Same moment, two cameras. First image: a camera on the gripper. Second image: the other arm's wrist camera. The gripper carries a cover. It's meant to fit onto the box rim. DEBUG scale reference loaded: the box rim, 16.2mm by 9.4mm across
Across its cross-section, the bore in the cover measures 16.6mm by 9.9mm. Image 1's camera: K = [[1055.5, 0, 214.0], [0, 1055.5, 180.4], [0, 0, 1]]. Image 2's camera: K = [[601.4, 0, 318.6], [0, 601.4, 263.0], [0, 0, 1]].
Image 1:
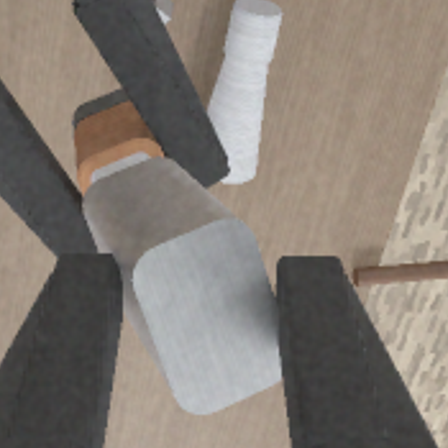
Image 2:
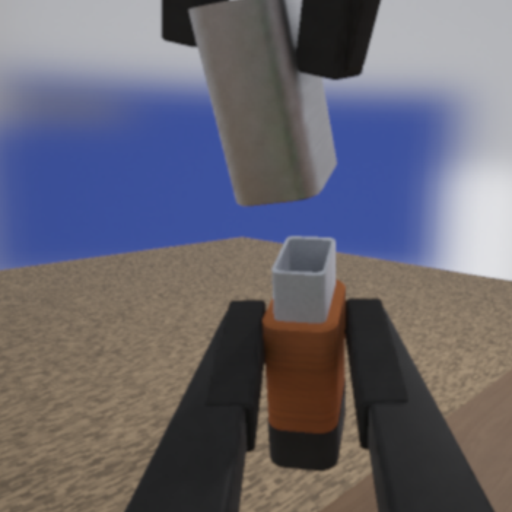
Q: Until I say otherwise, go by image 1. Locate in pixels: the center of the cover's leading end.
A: (150, 238)
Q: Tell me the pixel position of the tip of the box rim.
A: (142, 229)
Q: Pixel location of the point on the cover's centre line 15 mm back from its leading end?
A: (181, 276)
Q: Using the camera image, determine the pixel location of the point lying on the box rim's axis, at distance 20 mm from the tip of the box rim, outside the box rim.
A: (154, 286)
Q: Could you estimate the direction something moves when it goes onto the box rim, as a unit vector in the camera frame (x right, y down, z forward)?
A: [-0.14, -0.32, 0.94]
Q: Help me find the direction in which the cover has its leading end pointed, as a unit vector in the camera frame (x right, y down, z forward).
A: [-0.30, -0.25, 0.92]
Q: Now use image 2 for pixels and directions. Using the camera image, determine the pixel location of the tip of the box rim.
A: (305, 254)
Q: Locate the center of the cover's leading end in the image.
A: (289, 182)
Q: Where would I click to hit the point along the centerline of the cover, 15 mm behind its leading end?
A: (270, 90)
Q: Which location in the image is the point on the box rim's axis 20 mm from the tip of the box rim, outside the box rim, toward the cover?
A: (302, 145)
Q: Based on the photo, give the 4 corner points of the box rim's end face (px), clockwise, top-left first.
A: (287, 236), (335, 238), (325, 275), (270, 272)
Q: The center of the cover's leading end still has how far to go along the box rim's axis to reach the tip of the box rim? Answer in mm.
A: 14.8 mm
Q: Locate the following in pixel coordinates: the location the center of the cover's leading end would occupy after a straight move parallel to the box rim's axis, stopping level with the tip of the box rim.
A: (292, 263)
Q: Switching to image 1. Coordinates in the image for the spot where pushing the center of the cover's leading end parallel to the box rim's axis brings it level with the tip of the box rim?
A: (141, 200)
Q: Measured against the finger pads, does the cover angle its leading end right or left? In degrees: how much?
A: Left, 17°
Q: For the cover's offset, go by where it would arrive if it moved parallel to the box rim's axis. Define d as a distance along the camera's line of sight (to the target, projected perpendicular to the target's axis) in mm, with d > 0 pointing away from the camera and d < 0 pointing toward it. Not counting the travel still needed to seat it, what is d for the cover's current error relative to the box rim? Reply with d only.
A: -4.4
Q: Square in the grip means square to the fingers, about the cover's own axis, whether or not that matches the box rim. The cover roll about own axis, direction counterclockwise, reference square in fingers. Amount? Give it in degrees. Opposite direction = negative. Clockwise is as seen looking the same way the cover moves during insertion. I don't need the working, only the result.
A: 19
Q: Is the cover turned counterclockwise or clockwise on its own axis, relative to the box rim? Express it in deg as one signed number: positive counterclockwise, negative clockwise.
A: -3
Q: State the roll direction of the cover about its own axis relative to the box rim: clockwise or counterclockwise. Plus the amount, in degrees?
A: Clockwise, 3°
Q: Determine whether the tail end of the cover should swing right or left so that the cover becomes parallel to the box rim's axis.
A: Left
